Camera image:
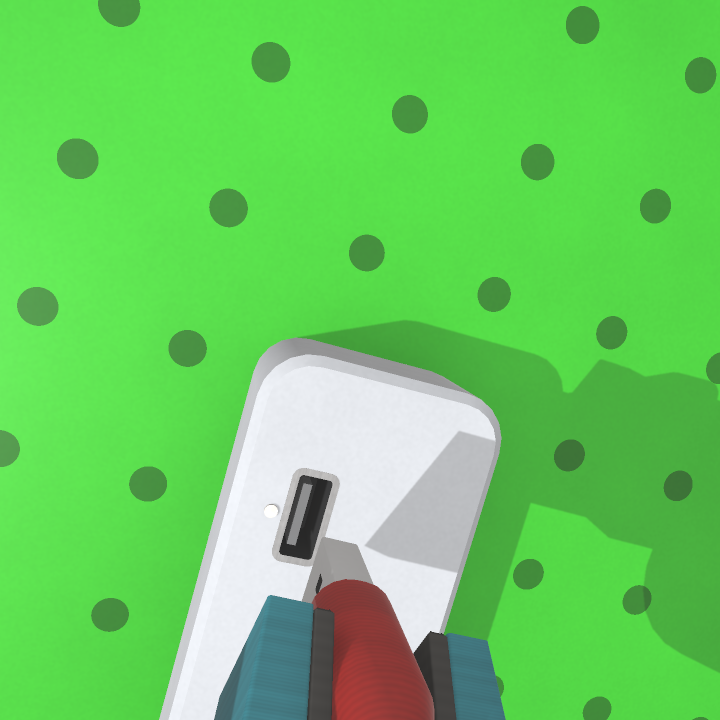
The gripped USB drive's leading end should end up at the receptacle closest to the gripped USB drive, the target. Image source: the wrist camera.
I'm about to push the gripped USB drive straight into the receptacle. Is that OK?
Yes. It's lined up and straight, so guide it straight in.
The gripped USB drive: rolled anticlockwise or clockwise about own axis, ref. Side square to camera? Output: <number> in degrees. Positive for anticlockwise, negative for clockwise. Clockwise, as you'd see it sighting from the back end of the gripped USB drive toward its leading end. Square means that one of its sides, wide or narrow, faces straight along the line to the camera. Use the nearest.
-31
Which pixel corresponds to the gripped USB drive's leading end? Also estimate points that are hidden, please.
(324, 587)
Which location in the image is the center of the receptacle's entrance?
(305, 517)
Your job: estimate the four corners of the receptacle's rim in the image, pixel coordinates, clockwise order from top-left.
(300, 474), (333, 481), (310, 560), (278, 553)
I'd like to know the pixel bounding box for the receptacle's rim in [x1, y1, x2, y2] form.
[278, 474, 333, 560]
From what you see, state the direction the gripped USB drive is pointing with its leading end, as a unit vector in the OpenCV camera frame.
[-0.17, -0.14, 0.98]
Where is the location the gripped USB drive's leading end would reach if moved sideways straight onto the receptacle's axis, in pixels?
(324, 588)
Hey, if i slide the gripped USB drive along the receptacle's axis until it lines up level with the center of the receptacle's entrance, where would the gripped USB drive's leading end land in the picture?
(306, 517)
